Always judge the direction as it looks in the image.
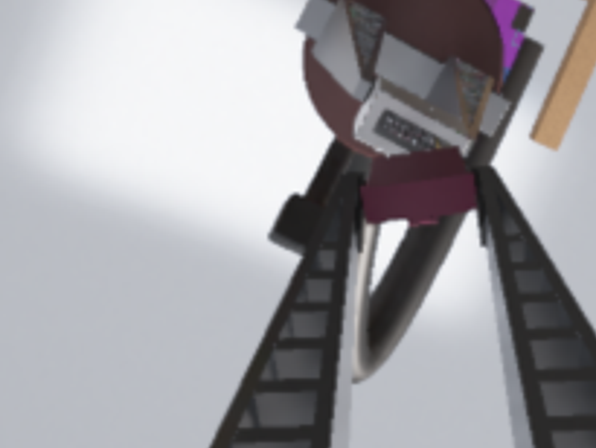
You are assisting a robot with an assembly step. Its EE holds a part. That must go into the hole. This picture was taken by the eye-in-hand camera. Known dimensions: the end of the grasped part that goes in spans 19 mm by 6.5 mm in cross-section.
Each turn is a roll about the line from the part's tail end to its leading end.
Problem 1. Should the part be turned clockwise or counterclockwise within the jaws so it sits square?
Clockwise
